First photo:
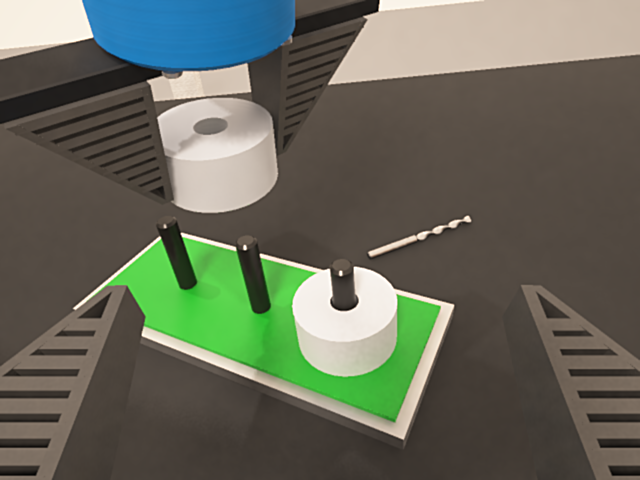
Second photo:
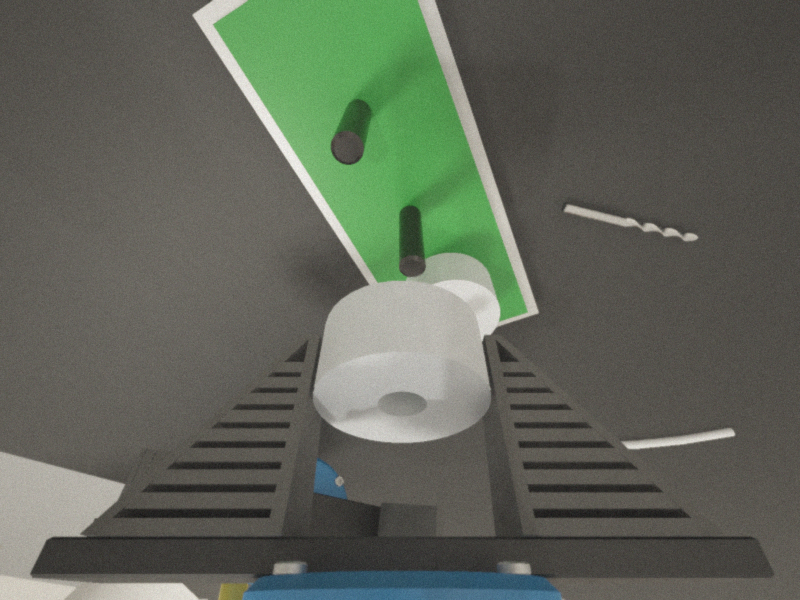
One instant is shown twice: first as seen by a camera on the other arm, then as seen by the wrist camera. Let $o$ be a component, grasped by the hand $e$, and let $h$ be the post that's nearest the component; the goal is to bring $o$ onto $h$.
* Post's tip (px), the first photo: (245, 240)
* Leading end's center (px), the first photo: (221, 177)
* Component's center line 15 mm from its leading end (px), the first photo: (213, 141)
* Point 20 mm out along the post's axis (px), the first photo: (235, 200)
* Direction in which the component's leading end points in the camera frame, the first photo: [0.02, 0.73, 0.68]
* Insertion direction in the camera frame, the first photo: [0.09, 0.79, 0.61]
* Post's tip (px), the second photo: (412, 268)
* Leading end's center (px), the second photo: (402, 335)
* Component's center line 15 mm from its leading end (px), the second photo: (402, 382)
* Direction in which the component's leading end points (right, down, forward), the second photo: [0.00, -0.71, 0.70]
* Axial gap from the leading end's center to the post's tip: 32.1 mm
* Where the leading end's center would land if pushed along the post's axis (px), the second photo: (401, 269)
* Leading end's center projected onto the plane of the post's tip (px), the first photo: (238, 244)

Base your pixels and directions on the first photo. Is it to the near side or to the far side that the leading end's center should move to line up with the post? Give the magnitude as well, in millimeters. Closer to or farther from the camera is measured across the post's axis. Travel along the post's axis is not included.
1.7 mm to the far side

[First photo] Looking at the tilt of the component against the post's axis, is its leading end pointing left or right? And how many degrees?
2.3° left

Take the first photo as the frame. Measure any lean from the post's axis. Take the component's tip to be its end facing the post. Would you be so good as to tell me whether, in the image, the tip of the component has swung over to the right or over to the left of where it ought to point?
It has swung 2.3° over to the left.

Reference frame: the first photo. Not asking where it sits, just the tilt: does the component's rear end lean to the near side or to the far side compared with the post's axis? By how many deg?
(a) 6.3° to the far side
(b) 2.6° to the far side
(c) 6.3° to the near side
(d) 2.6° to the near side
c
